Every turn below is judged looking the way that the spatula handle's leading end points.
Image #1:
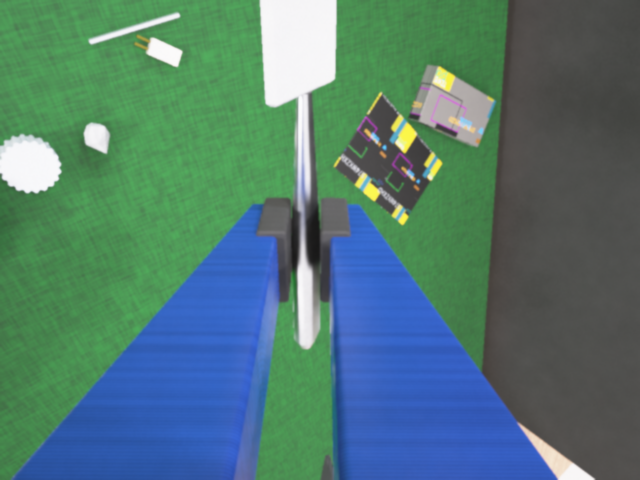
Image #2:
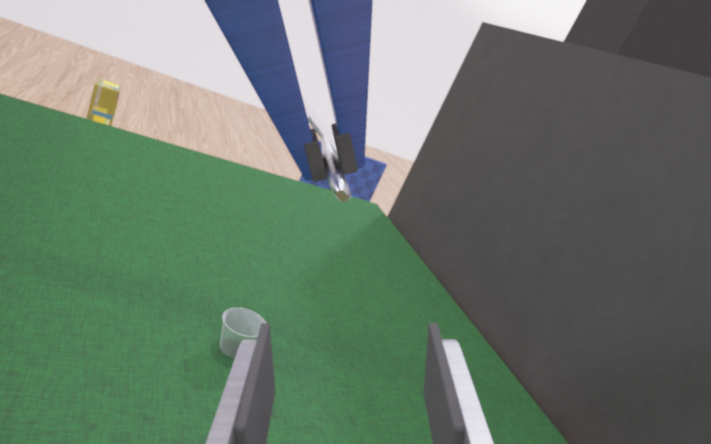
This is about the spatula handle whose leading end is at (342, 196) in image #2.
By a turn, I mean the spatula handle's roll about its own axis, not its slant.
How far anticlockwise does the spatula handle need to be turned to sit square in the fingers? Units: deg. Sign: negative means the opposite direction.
23.6
